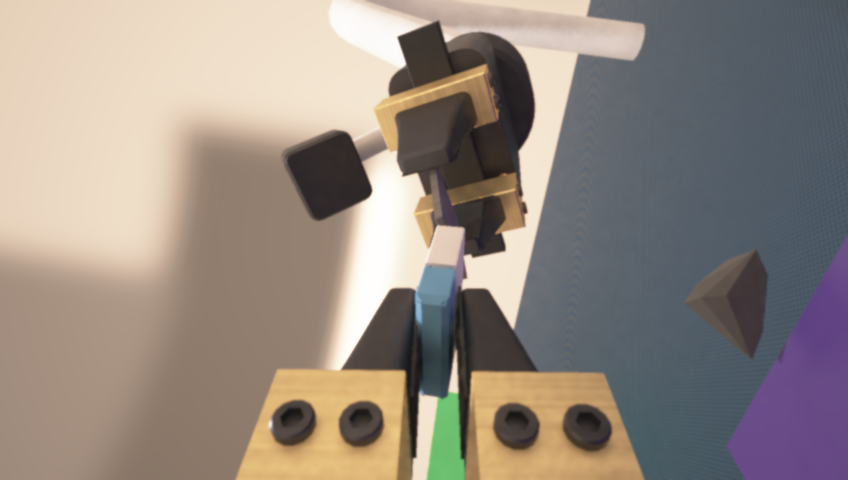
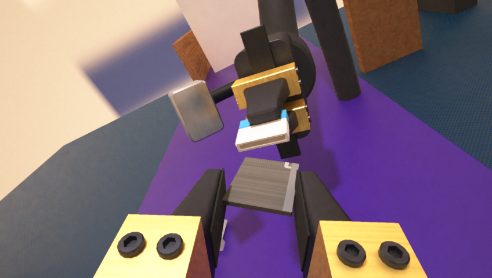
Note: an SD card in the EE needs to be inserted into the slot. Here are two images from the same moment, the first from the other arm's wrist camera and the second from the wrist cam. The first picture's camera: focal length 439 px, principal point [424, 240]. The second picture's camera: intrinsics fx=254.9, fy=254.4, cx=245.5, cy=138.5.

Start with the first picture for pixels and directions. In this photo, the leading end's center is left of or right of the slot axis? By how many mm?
1 mm left
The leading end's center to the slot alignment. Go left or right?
Right
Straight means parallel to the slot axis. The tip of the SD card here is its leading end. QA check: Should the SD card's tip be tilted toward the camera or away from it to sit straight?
The tip should be tilted 2° toward the camera.
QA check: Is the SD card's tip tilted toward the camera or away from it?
The tip is tilted 2° away from the camera.
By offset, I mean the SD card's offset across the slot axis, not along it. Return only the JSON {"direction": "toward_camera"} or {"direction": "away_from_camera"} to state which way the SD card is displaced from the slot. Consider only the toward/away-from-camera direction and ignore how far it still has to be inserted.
{"direction": "away_from_camera"}
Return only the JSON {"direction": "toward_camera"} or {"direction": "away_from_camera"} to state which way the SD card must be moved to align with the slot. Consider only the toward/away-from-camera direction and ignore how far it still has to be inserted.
{"direction": "toward_camera"}
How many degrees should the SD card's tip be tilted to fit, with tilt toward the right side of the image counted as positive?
-14°
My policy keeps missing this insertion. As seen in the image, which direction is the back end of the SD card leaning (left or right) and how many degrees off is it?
Left, 14 degrees
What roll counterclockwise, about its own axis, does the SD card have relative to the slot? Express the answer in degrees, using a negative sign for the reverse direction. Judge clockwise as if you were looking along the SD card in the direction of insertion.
-19
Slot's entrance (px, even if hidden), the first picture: [450, 276]
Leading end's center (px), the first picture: [452, 250]
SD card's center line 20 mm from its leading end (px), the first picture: [446, 210]
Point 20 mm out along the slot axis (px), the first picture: [460, 230]
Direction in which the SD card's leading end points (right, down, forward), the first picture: [0.05, 0.62, -0.78]
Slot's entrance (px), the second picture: [261, 142]
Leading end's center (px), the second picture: [271, 162]
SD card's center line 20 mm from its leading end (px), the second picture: [262, 187]
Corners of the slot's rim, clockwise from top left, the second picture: [239, 145], [284, 135], [285, 139], [240, 149]
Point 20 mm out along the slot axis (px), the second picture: [259, 169]
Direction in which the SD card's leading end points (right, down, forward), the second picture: [0.26, -0.41, 0.88]
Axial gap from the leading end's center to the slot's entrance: 19 mm
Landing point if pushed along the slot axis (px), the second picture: [272, 136]
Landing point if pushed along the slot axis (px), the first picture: [441, 296]
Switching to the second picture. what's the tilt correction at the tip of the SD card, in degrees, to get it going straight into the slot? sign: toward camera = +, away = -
+11°
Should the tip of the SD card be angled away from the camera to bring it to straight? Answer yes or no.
no
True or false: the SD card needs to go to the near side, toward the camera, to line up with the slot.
False
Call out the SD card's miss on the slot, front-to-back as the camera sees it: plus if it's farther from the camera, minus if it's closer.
-4 mm
